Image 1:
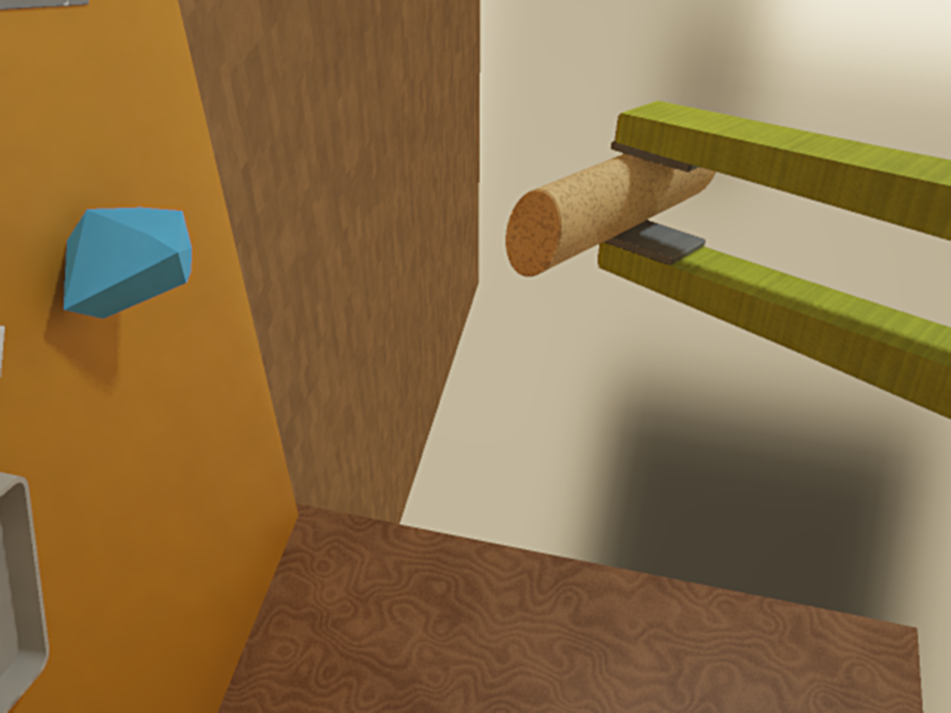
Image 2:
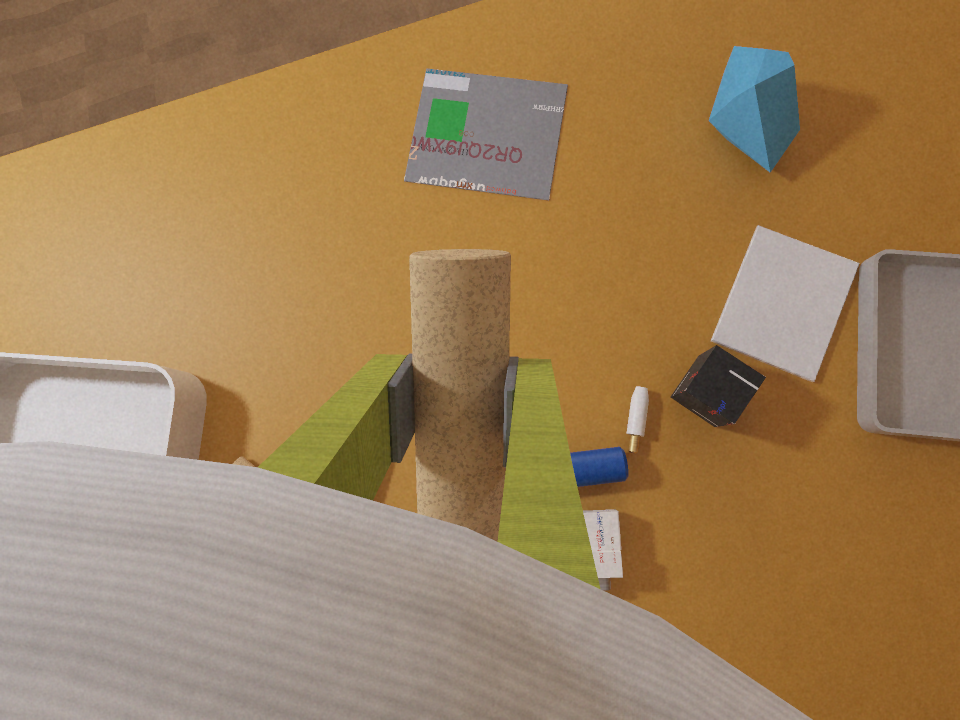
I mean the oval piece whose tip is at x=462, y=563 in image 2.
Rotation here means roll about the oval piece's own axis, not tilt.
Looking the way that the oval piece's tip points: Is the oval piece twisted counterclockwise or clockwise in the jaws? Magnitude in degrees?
counterclockwise, 14 degrees
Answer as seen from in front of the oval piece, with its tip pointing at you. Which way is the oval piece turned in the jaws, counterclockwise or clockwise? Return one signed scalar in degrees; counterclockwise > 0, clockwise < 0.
-14
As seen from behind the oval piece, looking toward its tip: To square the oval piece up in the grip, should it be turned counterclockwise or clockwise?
clockwise
